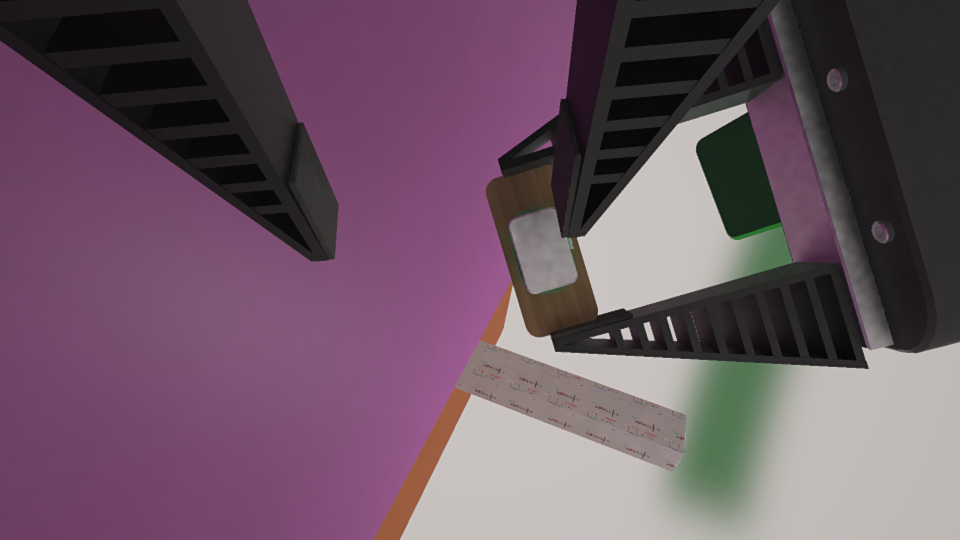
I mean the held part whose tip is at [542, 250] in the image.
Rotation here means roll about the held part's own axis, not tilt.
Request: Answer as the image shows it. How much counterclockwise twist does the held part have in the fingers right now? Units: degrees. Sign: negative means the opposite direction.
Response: 0
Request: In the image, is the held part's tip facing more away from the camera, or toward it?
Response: Toward
